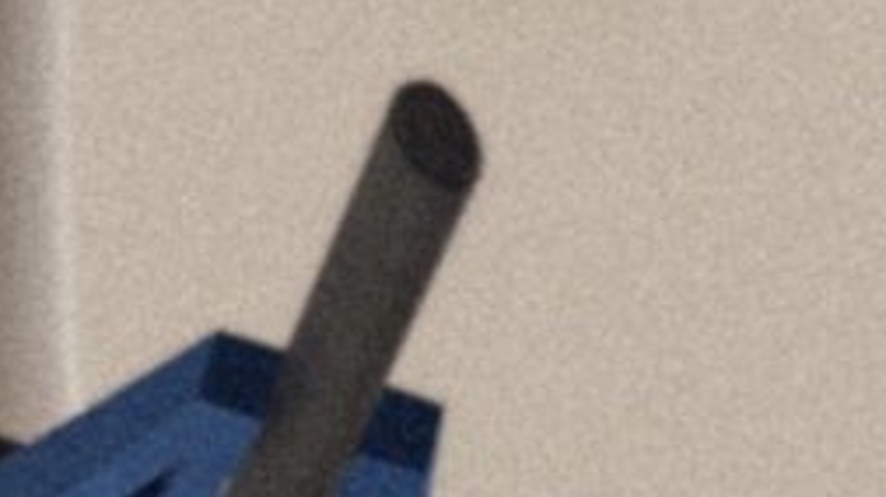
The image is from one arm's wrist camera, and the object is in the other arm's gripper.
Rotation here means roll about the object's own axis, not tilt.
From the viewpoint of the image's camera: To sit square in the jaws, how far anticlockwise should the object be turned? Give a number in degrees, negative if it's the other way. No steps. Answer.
-18
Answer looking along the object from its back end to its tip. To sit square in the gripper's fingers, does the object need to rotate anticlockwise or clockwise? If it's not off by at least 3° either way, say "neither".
Anticlockwise
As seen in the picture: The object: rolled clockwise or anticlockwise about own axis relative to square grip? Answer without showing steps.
Anticlockwise
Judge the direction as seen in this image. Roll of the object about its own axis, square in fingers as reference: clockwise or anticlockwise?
Anticlockwise
